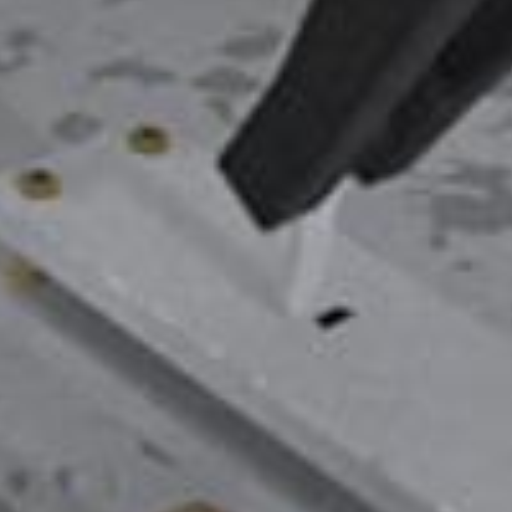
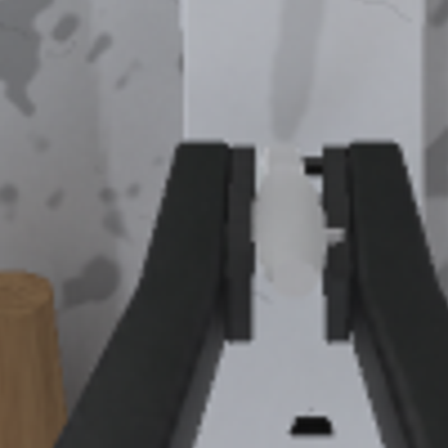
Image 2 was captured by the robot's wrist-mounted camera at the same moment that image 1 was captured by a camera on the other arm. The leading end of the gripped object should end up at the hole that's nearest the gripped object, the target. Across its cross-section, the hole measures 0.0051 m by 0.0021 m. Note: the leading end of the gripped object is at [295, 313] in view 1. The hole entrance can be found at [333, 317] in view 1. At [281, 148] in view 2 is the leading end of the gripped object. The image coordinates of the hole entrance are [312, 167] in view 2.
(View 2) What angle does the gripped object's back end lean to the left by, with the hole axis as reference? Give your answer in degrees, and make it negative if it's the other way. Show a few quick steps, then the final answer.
Tip at [281, 148]
30 mm back along its center line: [289, 231]
If it were straight, that would be at [279, 230]
The difference has a component of 10.4 px to the right
At about 10.75 px/mm, that's 10.4 / 10.75 = 1.0 mm
Its back end leans asin(1.0 / 30) = 2° that way, so its tip points to the left
Final answer: -2

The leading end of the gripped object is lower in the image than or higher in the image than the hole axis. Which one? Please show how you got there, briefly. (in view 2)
Tip at [281, 148], hole at [312, 167]
Gap along the axis ≈ 0.6 mm
Pushed straight in, it lands at [281, 147]
Its miss has a component of 20.3 px toward the top of the picture
Scale that way ≈ 8.32 px/mm
Offset = 20.3 / 8.32 = 2.4 mm
Final answer: higher

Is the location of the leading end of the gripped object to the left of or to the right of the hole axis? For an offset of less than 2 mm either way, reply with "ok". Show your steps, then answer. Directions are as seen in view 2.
Tip at [281, 148], hole at [312, 167]
Gap along the axis ≈ 0.6 mm
Pushed straight in, it lands at [281, 147]
Its miss has a component of 30.7 px to the left
Scale that way ≈ 8.38 px/mm
Offset = 30.7 / 8.38 = 3.7 mm
Final answer: left

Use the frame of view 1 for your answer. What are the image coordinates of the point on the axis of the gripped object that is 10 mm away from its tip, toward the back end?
[310, 236]

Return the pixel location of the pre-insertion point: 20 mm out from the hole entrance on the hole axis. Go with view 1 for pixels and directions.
[362, 162]

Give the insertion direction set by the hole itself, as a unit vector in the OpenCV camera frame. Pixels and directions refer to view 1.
[-0.03, 0.75, 0.66]

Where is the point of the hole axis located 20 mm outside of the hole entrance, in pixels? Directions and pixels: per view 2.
[316, 220]

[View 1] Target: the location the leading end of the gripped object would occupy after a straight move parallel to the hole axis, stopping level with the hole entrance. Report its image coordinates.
[294, 317]
